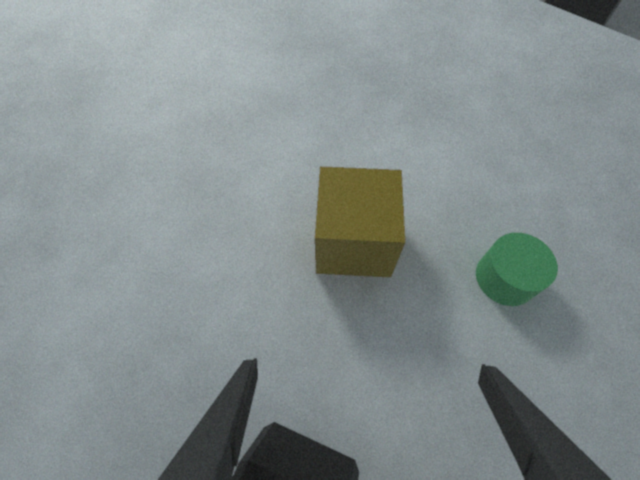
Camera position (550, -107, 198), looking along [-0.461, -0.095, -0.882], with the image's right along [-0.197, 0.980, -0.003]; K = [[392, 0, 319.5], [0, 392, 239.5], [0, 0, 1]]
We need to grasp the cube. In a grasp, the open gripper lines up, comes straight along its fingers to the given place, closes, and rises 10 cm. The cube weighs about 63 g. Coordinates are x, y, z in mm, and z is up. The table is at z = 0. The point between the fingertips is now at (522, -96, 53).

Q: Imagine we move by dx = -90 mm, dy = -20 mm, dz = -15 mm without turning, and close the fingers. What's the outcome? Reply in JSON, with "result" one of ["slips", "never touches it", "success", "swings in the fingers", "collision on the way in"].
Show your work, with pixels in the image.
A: Open fingertips: (272, 183) and (430, 186)
Their height above the table: 37 mm
Way in: clear.
The fingers overlap it by 11 mm from their tips.
Width at the pads: 41 mm
Once gripped, the pads press on it head-on.
Weight: about 63 g
Center of mass: (356, 224)
The pads can hold that.
Answer: {"result": "success"}

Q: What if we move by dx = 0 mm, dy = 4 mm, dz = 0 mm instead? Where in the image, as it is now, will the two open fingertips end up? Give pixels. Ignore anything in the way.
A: (268, 369) and (490, 375)

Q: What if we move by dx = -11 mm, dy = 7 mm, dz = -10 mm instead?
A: (286, 348) and (488, 353)
